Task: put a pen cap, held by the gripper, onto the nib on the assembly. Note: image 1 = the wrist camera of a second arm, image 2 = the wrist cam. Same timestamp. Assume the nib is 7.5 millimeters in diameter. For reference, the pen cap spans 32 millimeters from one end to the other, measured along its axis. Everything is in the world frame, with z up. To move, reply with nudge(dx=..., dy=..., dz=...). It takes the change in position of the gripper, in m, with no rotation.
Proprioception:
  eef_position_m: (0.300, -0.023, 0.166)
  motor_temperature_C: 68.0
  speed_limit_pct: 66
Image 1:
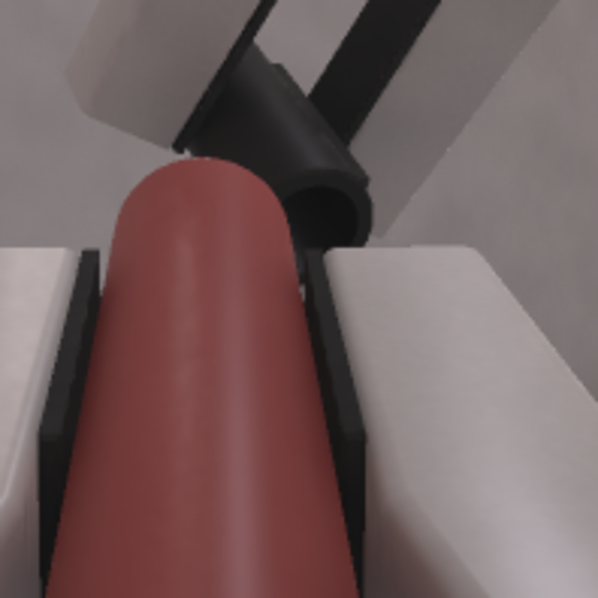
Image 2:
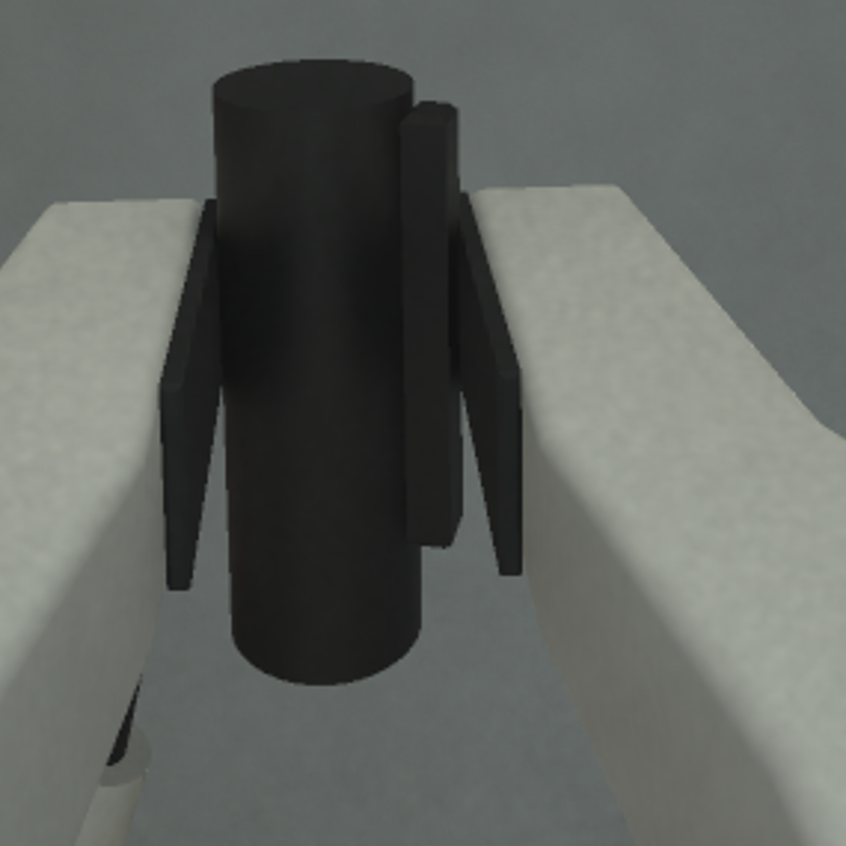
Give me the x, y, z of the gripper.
(0.300, -0.023, 0.166)

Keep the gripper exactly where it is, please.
nudge(dx=0.000, dy=0.000, dz=0.000)
